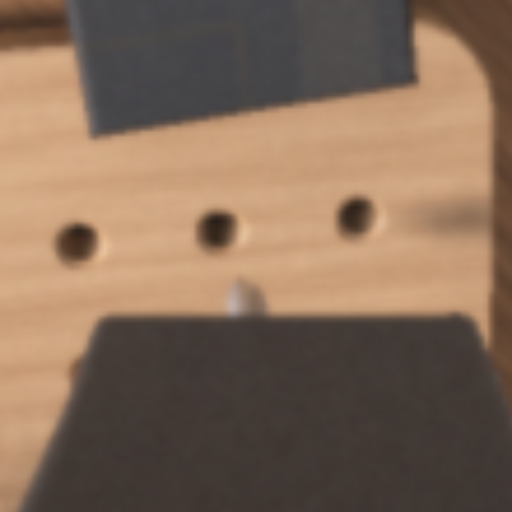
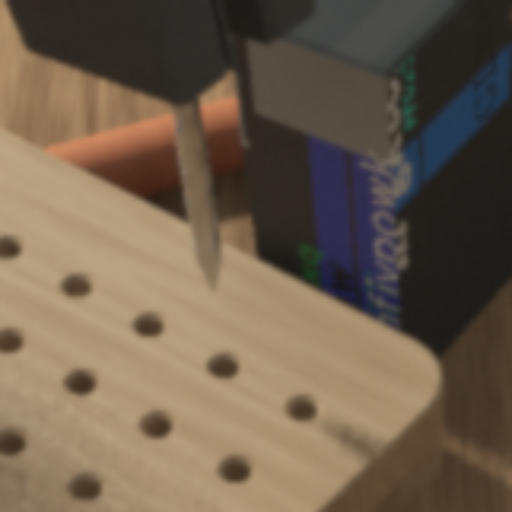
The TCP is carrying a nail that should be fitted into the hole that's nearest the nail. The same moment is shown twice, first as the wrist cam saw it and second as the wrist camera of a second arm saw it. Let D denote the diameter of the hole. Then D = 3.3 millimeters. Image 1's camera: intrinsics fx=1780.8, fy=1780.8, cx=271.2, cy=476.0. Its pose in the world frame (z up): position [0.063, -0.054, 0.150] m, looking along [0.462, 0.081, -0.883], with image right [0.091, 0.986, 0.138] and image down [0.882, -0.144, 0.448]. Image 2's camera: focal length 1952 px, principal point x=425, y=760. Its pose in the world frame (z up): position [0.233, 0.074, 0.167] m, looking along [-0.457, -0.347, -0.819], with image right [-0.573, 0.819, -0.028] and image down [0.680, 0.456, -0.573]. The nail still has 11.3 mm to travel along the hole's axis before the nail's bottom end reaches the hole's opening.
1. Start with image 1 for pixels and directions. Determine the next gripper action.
It's lined up and straight, so guide it straight in.
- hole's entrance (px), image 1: x=221, y=231
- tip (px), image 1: x=238, y=279
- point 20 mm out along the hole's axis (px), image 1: x=253, y=321
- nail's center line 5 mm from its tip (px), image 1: x=246, y=303
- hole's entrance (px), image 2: x=225, y=365
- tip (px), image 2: x=214, y=289
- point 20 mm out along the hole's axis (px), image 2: x=204, y=226
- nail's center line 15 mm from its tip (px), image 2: x=196, y=177
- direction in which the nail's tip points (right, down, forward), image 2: [0.03, 0.58, 0.81]
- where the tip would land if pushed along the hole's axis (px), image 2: x=225, y=365
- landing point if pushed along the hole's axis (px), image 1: x=221, y=231
